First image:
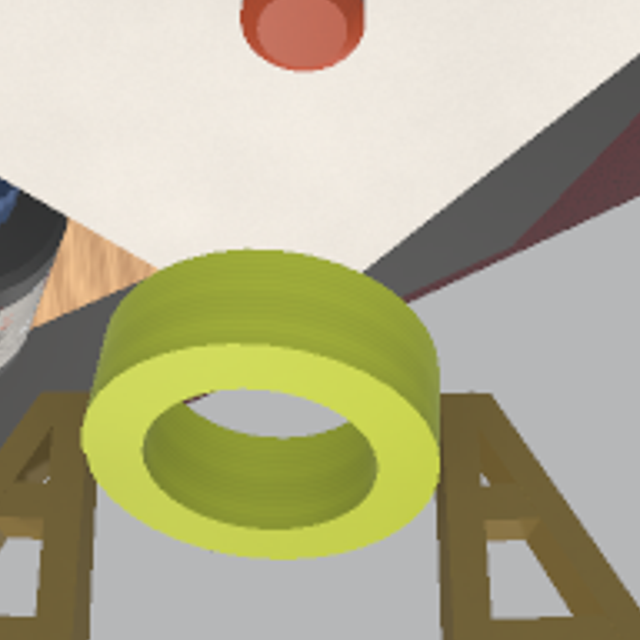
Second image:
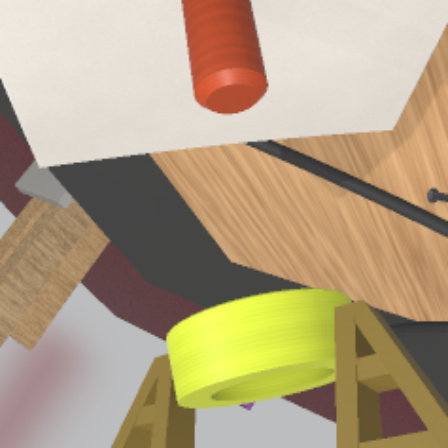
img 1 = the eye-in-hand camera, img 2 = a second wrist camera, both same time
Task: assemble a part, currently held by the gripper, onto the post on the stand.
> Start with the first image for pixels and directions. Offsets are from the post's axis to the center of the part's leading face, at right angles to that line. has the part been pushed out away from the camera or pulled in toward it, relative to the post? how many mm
pushed out away from the camera, 6 mm
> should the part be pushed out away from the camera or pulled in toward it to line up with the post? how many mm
pulled in toward the camera, 6 mm
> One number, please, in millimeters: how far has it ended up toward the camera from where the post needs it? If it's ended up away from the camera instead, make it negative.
-6 mm
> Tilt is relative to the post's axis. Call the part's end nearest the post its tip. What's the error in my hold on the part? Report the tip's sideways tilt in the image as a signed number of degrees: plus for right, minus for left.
2.3°
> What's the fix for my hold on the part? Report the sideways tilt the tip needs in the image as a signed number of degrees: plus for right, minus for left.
-2.3°
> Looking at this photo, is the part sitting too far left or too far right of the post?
It's sitting too far left.
